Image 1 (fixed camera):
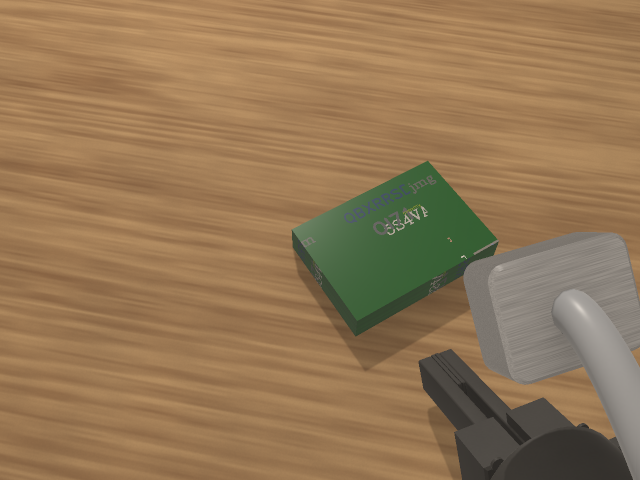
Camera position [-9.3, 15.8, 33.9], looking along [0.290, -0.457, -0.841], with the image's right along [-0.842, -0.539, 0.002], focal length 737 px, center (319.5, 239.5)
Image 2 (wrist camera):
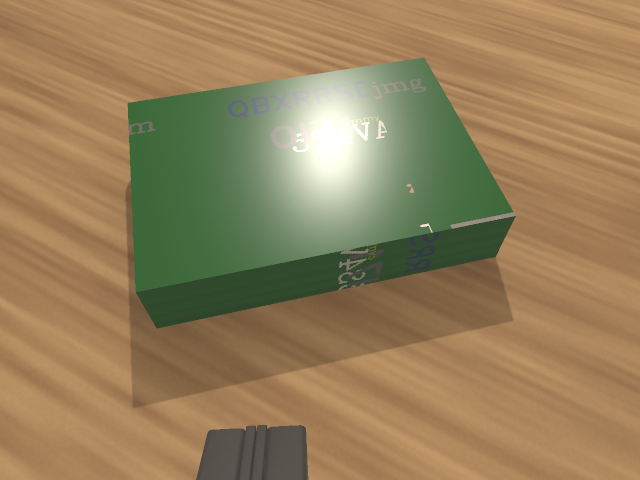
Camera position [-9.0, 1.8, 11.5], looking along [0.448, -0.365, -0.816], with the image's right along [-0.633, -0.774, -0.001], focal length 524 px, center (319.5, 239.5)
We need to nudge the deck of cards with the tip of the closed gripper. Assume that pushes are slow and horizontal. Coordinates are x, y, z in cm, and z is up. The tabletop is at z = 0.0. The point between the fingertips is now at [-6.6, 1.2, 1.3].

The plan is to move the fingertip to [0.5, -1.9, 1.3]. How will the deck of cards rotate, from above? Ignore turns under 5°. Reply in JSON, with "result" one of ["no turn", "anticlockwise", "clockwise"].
{"result": "clockwise"}
